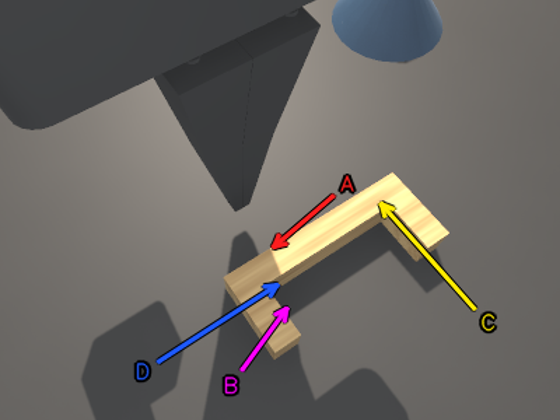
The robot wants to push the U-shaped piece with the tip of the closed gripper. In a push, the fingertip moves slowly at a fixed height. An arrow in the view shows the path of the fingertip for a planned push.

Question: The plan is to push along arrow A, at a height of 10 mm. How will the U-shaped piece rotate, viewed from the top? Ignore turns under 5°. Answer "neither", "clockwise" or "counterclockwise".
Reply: neither
